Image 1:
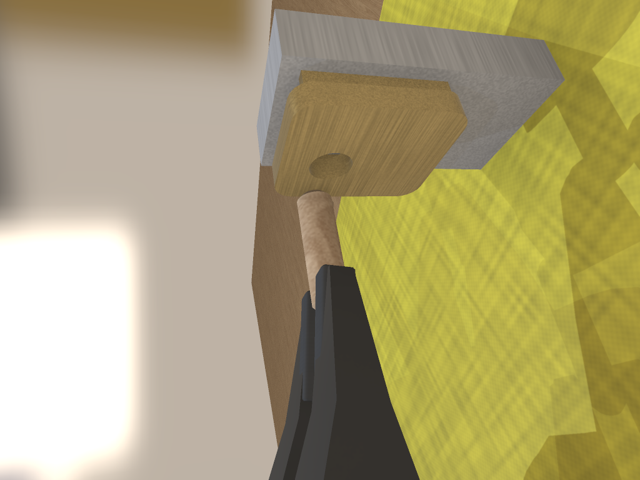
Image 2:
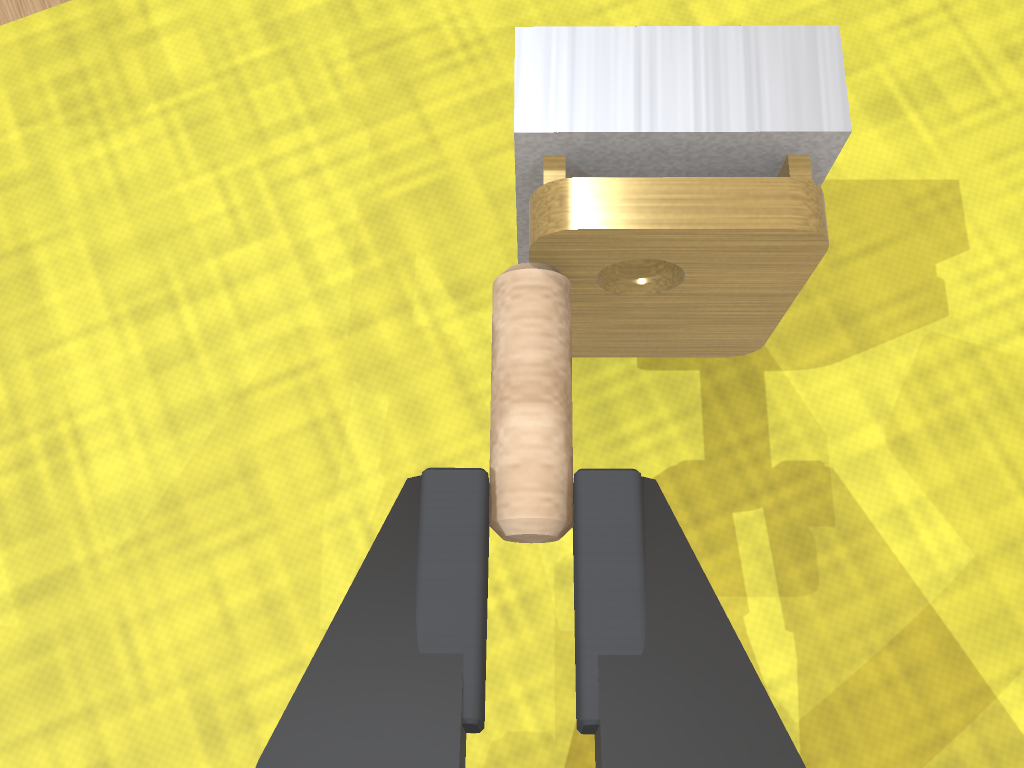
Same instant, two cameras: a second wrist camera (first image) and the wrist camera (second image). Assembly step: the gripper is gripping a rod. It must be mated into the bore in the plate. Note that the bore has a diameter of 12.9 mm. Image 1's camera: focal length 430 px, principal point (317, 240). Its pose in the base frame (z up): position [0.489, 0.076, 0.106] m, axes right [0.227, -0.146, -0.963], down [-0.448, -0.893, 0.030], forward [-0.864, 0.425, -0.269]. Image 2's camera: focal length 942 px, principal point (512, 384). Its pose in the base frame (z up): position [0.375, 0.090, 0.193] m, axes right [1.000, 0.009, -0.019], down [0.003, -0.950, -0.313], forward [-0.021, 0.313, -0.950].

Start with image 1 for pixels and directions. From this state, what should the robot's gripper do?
Shift the rod 6.9 mm to the right and 14.3 mm toward the viewer. Then guide it straight in.
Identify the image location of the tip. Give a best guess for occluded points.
(313, 196)
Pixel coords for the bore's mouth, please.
(330, 166)
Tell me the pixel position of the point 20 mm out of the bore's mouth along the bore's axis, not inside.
(342, 226)
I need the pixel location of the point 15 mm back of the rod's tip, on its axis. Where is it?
(320, 237)
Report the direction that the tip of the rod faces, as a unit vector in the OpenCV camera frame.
[-0.15, -0.89, 0.42]
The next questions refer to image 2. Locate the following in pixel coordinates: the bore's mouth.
(640, 278)
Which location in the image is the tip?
(531, 274)
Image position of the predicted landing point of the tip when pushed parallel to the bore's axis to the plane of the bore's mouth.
(531, 273)
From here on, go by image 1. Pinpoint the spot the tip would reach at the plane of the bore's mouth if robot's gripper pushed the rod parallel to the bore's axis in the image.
(313, 195)
